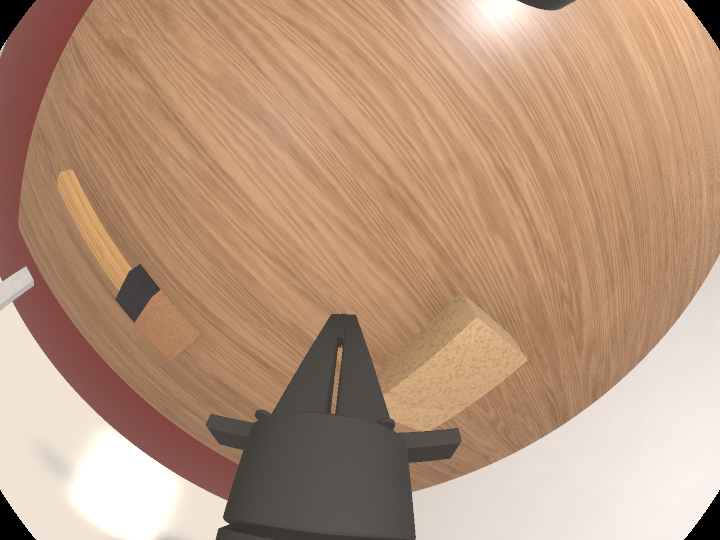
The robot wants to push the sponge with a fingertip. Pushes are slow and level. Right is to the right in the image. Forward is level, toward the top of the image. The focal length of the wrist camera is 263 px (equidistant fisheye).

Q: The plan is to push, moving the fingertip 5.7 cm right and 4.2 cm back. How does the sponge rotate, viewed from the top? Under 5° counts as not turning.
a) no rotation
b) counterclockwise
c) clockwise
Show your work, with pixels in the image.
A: The push goes from (343, 318) to (432, 369).
In the image, it goes mostly right.
The center of mass is at (443, 374).
The push's line passes through the center of mass.
Pushing right, through the center of mass, slides it with almost no turn.
Answer: a

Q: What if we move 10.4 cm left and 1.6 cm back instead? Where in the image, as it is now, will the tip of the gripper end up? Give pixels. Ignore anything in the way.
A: (194, 329)

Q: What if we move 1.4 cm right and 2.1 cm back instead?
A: (368, 347)

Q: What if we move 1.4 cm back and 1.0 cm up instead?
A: (343, 350)

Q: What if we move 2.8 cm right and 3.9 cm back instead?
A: (390, 368)

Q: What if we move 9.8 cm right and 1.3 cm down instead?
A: (497, 303)

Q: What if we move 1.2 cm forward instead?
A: (343, 300)

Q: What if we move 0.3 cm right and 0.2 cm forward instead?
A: (348, 315)
